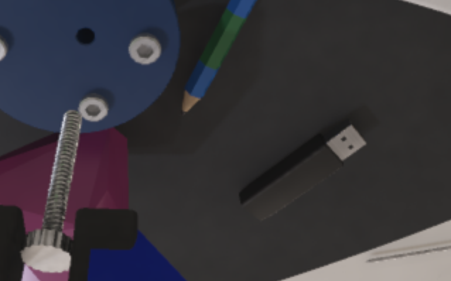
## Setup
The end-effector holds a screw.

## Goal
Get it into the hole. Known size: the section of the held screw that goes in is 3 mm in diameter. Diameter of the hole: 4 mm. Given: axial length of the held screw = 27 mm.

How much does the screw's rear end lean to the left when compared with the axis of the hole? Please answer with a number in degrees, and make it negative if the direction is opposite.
+1
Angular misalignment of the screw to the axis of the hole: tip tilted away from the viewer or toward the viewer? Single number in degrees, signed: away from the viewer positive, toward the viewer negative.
-9
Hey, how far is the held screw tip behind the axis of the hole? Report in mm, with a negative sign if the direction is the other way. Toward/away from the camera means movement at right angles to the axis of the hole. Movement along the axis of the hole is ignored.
-0.6
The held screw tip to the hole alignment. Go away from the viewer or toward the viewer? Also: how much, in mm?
away, 0.6 mm
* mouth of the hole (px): (85, 36)
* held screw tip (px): (73, 116)
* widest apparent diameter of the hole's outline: 18 px
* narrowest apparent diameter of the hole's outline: 16 px
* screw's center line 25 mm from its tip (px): (49, 247)
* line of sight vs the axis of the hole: 25°
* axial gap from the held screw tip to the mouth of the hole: 31.9 mm
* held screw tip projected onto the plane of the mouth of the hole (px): (87, 34)
